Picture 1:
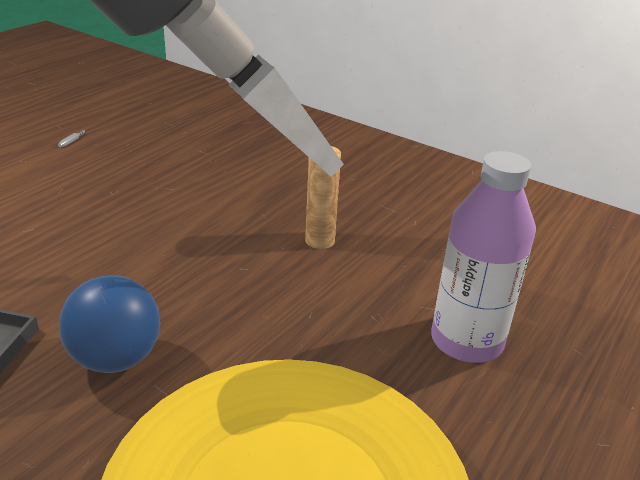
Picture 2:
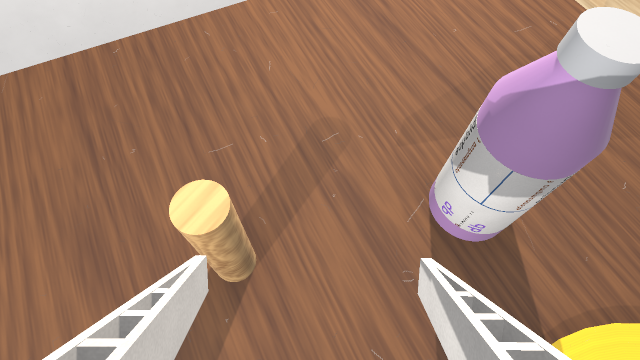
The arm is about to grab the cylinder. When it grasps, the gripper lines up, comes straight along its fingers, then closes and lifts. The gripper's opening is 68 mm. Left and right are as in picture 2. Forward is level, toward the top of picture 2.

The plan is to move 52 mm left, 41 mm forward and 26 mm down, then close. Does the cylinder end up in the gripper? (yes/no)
no

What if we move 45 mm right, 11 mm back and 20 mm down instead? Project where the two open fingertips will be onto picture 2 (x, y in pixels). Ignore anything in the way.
(344, 319) and (534, 321)

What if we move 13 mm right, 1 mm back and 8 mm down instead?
(251, 281) and (451, 283)

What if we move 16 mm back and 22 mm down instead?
(216, 335) and (408, 337)

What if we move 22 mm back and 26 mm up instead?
(165, 341) and (459, 344)

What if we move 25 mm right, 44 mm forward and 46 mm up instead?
(282, 66) and (534, 71)

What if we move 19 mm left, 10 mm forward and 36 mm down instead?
(186, 270) and (349, 271)

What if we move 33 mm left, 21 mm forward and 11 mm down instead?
(132, 224) and (316, 227)

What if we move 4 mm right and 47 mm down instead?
(243, 300) and (400, 302)
